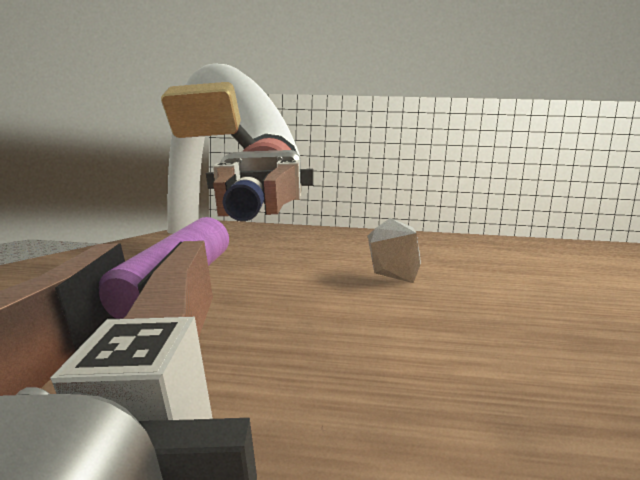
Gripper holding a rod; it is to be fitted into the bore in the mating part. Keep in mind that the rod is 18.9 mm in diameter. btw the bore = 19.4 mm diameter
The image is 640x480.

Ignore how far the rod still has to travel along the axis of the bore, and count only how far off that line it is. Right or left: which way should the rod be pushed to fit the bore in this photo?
It should be pushed to the right.

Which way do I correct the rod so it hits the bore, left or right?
right

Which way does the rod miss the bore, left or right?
left

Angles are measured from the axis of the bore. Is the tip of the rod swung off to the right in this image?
Yes.

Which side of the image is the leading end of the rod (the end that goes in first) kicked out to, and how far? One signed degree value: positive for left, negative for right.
-10.3°

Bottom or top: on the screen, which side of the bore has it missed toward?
bottom

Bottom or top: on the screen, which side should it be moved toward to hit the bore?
top
